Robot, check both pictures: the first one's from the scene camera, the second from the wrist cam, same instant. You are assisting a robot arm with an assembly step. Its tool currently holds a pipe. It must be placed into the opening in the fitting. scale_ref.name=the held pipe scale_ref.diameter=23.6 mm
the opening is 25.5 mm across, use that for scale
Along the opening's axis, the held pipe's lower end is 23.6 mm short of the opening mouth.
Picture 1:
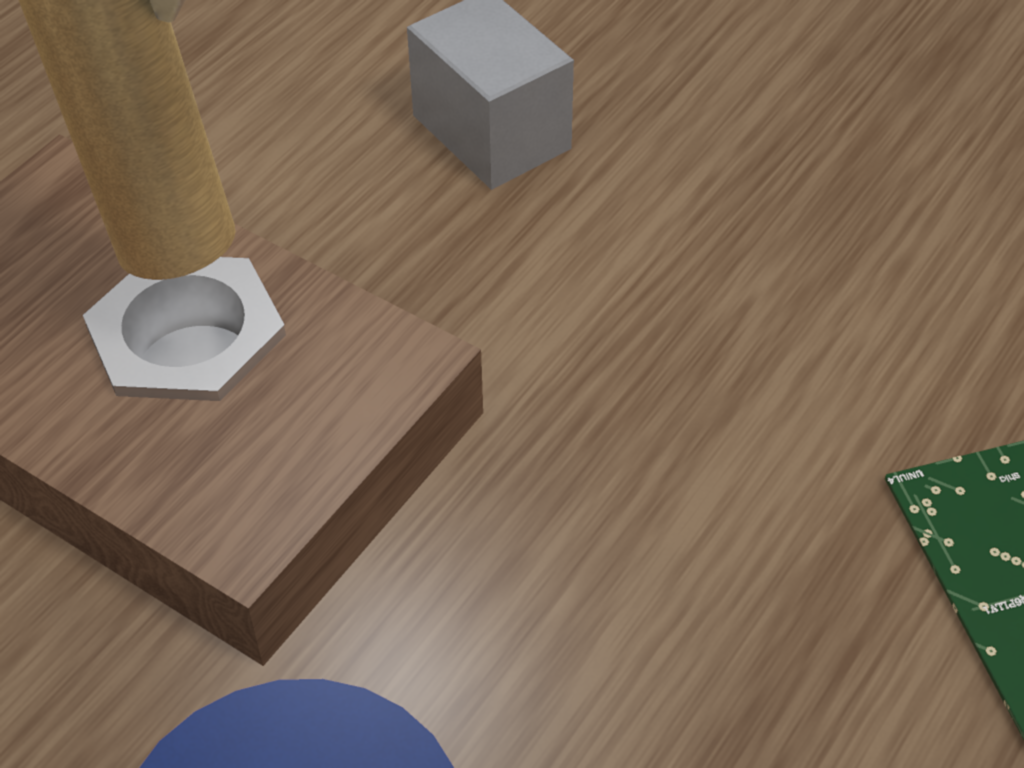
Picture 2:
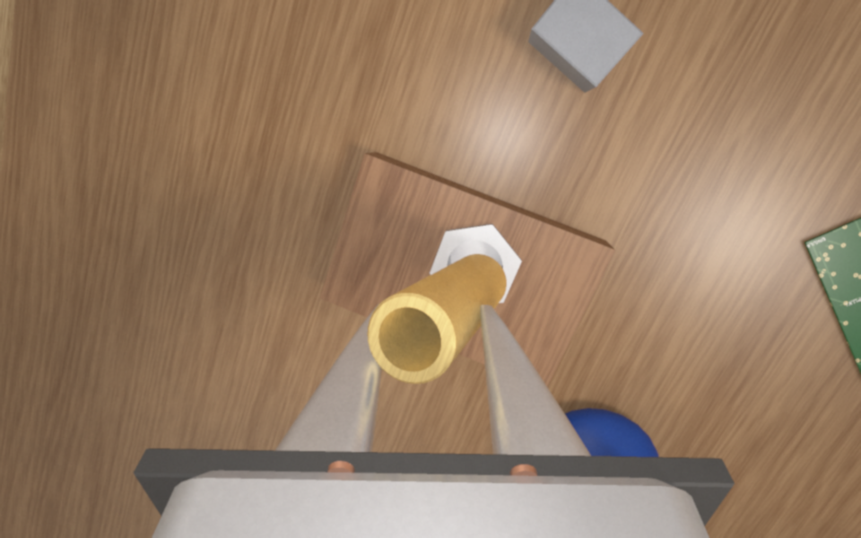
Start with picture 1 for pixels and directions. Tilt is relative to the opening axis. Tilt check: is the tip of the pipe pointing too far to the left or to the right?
right

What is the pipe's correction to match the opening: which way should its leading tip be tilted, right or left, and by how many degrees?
Left, 4.6 degrees

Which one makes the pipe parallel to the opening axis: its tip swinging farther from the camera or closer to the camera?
farther

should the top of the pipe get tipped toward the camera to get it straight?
yes

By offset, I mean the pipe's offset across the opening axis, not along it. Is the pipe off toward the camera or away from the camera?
toward the camera

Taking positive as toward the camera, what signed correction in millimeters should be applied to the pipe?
-1.3 mm
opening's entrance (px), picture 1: (183, 319)
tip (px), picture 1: (176, 241)
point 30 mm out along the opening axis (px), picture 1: (157, 216)
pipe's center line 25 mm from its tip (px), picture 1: (139, 135)
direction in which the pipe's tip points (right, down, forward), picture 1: [0.14, 0.73, 0.67]
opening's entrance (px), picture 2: (474, 267)
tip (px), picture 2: (477, 282)
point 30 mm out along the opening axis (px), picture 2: (470, 287)
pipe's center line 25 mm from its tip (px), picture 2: (463, 294)
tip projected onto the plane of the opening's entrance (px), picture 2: (480, 267)
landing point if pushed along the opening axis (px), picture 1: (195, 321)

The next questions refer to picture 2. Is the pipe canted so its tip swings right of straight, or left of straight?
Right

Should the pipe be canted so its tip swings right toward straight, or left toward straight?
Left

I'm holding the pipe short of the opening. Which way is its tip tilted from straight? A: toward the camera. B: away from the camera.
B
